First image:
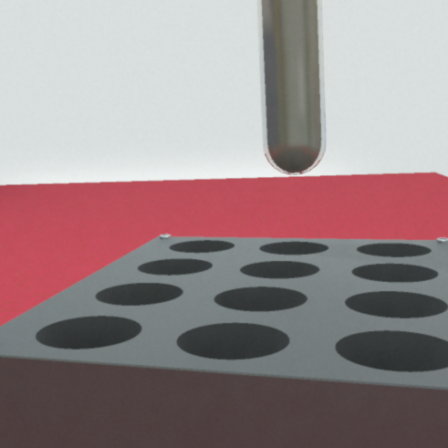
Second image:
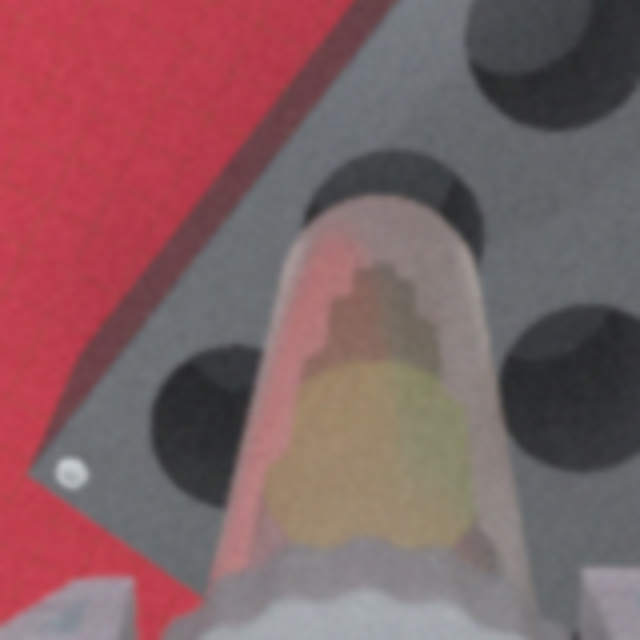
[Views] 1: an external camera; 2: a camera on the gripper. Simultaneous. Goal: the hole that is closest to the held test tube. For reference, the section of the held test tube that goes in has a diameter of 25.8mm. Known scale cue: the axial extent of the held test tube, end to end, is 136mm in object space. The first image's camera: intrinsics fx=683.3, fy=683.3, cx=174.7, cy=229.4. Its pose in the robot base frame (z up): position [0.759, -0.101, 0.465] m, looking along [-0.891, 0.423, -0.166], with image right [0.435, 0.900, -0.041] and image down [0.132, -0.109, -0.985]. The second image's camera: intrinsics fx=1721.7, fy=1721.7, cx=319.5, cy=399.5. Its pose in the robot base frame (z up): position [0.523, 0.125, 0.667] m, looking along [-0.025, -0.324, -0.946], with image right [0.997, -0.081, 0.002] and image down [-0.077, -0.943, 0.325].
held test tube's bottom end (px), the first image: (295, 174)
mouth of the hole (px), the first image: (293, 247)
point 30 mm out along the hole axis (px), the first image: (292, 175)
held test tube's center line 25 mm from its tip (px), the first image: (293, 113)
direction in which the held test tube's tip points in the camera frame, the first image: [0.06, 0.99, 0.13]
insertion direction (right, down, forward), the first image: [0.04, 0.99, 0.17]
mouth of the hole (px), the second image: (393, 240)
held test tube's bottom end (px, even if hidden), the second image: (380, 270)
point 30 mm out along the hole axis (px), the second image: (402, 292)
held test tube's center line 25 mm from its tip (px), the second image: (378, 322)
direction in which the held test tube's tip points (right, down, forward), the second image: [0.04, -0.33, 0.94]
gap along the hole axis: 29.9 mm
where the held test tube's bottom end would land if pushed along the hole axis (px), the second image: (373, 221)
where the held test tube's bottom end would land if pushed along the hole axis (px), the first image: (296, 245)

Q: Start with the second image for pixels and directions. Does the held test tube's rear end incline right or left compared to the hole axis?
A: left

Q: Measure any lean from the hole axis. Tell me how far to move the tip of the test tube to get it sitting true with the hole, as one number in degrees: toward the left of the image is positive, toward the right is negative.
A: 2.4°

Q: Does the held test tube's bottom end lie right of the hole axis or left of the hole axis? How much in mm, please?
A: 3.1 mm left

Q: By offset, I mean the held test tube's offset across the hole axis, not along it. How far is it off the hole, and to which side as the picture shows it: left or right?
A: 3.1 mm to the left

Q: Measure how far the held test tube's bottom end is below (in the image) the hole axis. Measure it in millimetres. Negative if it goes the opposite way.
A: -3.1

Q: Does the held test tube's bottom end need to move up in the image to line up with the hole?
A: no

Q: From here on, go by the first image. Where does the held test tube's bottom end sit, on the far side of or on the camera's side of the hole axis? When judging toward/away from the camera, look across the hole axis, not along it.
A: far side

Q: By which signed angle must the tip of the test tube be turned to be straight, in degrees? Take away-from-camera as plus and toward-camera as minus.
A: +2.0°
